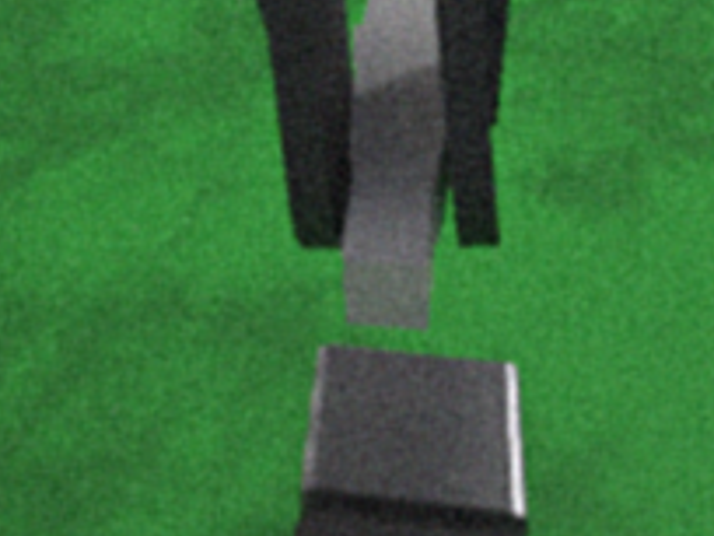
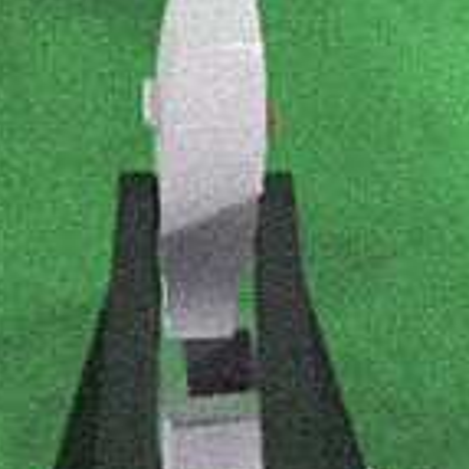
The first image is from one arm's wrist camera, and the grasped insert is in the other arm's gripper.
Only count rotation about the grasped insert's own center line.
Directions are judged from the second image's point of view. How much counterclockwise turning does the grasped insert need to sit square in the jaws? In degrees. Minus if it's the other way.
-4
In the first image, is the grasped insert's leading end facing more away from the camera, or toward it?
Toward
